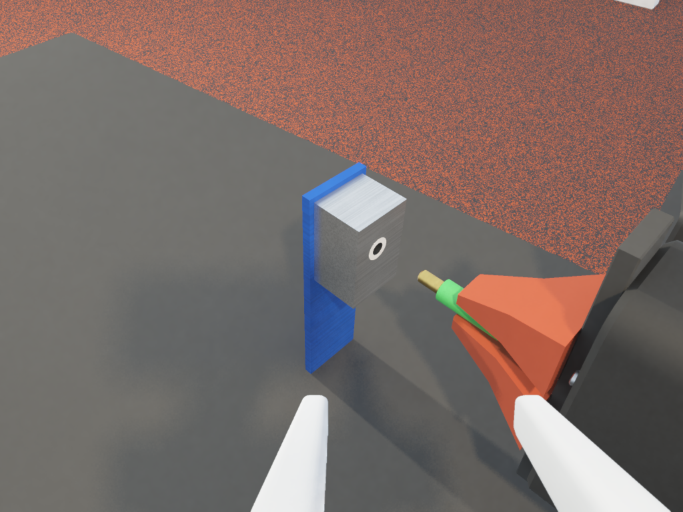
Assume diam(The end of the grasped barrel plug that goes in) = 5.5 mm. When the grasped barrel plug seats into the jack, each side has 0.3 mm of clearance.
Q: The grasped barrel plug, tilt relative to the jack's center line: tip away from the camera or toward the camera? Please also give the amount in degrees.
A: Away, 2.5 deg
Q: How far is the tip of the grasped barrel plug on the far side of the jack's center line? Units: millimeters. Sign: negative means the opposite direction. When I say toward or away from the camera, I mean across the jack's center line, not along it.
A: -0.9
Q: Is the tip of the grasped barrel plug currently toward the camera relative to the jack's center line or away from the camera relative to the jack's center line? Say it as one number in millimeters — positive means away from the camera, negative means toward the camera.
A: -0.9
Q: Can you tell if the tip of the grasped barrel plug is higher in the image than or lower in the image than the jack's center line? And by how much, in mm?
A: Higher, 0.7 mm
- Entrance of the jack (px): (377, 248)
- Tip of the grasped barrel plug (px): (420, 275)
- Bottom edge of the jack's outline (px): (373, 254)
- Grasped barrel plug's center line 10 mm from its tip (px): (441, 288)
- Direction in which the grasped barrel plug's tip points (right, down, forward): [-0.70, -0.49, 0.52]
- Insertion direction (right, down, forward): [-0.72, -0.50, 0.48]
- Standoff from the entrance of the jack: 22.3 mm
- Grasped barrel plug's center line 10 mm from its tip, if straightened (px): (441, 288)
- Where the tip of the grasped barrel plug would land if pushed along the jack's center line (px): (377, 246)
